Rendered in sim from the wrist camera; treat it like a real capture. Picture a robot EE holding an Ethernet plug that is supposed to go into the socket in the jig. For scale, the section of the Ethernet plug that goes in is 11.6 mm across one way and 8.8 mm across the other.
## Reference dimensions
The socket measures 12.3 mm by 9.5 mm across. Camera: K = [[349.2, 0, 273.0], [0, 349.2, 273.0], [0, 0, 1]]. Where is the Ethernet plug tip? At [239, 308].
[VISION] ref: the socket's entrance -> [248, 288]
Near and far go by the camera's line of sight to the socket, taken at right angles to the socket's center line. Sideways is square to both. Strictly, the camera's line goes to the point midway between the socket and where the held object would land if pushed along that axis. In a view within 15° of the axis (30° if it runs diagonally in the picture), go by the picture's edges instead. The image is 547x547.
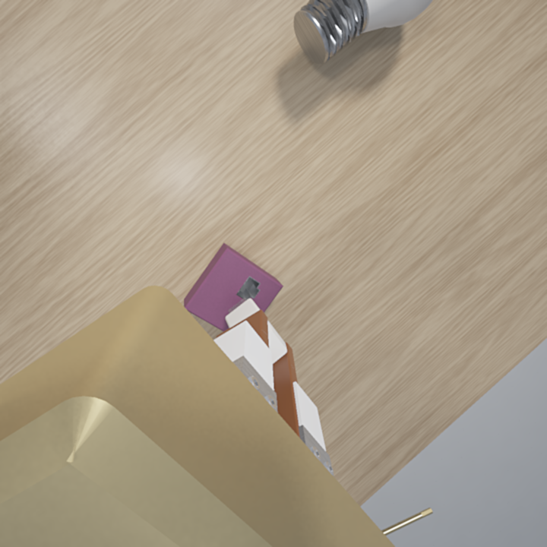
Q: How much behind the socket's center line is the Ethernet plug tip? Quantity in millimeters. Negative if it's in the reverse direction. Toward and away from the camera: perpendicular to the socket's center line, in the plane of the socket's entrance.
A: 5.4
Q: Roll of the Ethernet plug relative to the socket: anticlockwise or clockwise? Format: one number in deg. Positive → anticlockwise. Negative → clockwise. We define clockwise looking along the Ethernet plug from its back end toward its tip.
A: -18
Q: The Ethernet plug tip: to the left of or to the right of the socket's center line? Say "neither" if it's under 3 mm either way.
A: Left
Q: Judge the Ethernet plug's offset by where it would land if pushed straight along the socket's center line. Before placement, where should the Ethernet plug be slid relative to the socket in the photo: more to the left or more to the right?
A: It should be slid more to the right.
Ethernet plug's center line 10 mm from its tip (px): [243, 314]
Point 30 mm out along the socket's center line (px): [259, 307]
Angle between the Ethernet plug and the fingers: 17 degrees
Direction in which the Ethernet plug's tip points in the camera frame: [-0.28, -0.23, 0.93]
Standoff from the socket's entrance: 6.5 mm
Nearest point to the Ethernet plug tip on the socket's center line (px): [250, 292]
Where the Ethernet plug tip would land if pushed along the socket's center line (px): [238, 304]
